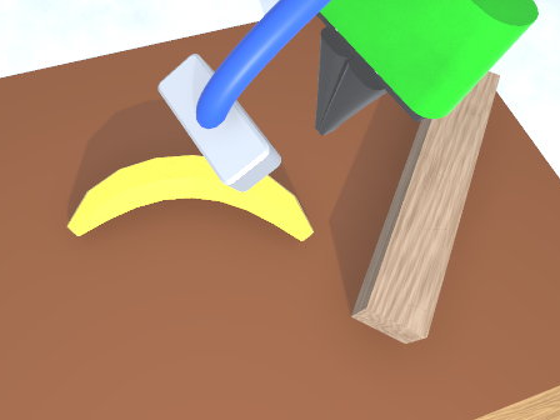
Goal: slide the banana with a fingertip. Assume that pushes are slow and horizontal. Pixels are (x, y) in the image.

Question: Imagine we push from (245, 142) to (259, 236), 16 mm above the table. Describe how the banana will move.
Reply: It slides, and turns clockwise by about 35° (seen from above).

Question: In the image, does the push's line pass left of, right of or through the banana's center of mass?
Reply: Right of it

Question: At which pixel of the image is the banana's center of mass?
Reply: (192, 188)

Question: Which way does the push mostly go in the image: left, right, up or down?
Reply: down
